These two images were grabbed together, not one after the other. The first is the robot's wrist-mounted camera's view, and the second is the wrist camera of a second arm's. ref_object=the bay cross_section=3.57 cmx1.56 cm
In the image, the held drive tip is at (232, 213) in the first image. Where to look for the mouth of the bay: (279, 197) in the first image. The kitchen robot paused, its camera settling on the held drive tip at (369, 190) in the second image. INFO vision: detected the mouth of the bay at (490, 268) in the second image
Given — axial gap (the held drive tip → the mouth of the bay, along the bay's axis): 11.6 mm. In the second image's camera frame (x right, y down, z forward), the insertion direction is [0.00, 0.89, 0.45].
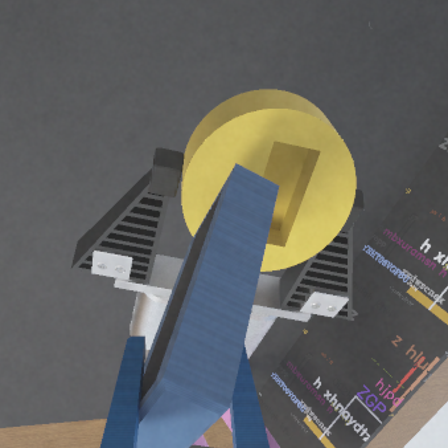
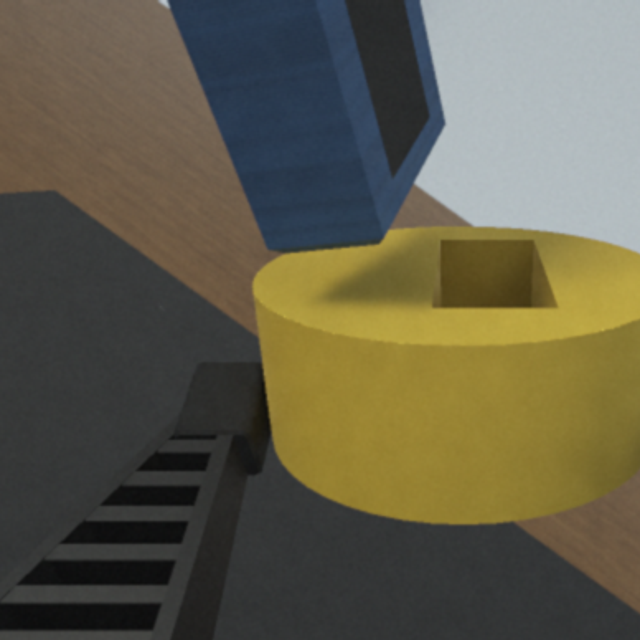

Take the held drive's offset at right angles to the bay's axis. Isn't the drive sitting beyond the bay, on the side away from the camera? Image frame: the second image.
No

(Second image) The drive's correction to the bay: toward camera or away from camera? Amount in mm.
Away from camera, 3 mm.

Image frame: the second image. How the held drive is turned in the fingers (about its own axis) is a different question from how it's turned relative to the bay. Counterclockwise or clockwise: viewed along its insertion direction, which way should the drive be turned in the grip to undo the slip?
It should be turned counterclockwise in the grip.

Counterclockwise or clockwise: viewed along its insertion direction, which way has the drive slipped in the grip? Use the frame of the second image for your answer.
It has slipped clockwise in the grip.

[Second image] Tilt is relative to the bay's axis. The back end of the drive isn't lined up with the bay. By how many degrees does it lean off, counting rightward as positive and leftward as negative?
-12°

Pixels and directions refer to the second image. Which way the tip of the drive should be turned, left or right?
It should be turned to the left.

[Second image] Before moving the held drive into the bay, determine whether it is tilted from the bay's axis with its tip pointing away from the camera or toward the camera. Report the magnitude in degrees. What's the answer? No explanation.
Away, 13°

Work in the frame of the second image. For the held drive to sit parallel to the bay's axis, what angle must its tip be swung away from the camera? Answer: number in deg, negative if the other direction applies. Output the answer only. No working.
-13

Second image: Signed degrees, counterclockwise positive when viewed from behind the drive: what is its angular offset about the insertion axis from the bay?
-12

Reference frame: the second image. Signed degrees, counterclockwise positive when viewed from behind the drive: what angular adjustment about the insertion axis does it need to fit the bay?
+12

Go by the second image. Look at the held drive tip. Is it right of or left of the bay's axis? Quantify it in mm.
Left, 16 mm

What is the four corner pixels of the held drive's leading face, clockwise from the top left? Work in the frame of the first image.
(239, 166), (273, 184), (227, 253), (196, 238)

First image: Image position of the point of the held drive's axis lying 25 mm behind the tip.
(216, 263)

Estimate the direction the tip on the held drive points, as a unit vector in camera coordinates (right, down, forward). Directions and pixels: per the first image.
[0.25, -0.71, 0.66]

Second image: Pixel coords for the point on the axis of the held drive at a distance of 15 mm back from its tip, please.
(335, 71)

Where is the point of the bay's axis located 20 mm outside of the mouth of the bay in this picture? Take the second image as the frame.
(493, 119)

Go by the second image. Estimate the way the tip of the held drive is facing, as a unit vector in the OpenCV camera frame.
[0.19, 0.75, 0.63]

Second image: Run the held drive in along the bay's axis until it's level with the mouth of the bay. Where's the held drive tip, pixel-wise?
(374, 276)

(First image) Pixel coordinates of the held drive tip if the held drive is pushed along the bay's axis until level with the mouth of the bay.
(230, 198)

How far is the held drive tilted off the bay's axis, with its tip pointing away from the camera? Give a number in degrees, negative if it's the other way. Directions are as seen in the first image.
-6

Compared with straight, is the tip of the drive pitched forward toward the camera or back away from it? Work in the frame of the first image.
The tip is pitched forward toward the camera.
